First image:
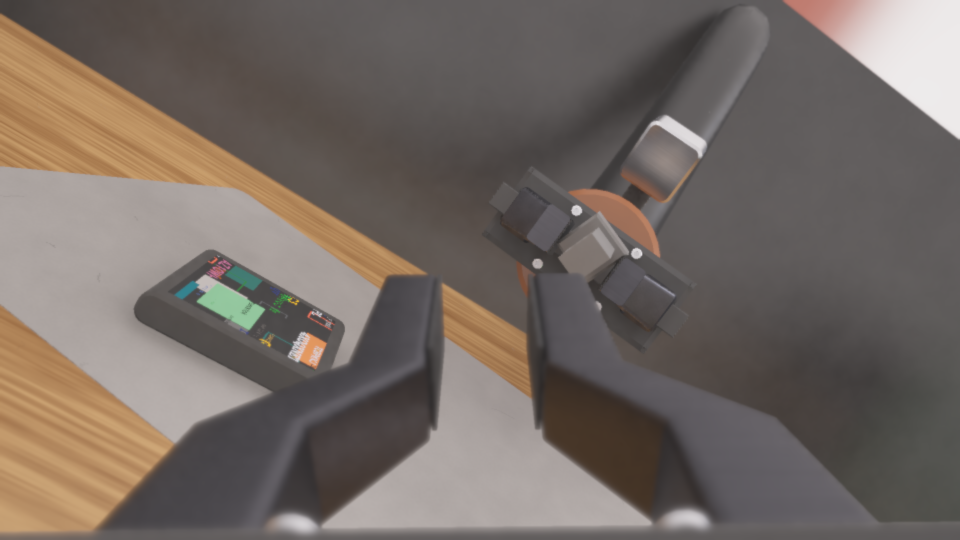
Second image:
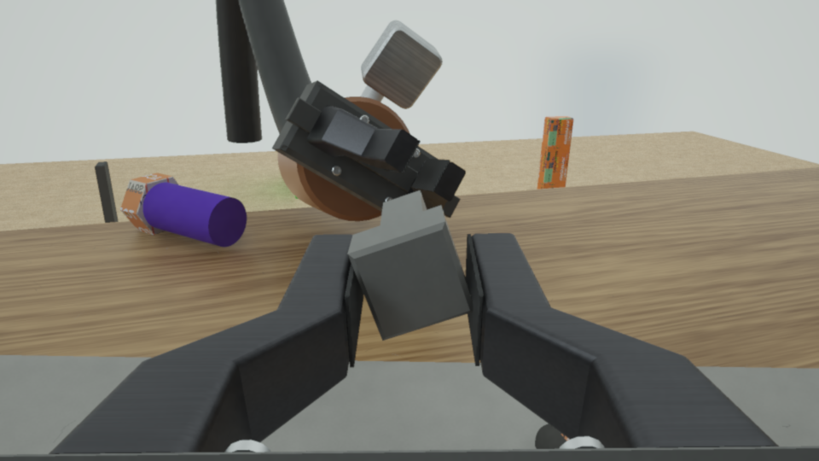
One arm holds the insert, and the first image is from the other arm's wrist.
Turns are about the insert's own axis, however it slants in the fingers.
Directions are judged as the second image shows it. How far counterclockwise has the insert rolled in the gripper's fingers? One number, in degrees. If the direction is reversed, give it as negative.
18.5
